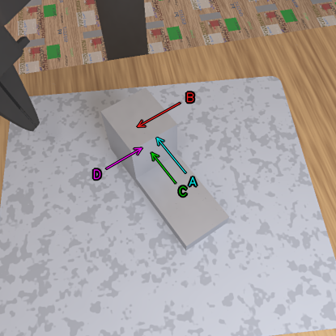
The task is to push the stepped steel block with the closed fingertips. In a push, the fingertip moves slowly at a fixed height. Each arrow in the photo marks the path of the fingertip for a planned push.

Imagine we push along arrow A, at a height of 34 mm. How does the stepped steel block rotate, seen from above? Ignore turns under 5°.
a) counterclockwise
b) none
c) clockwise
a

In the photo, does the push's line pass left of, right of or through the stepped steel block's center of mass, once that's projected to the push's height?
Right of it

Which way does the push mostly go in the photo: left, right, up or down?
up

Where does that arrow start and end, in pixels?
From (185, 172) to (157, 137)
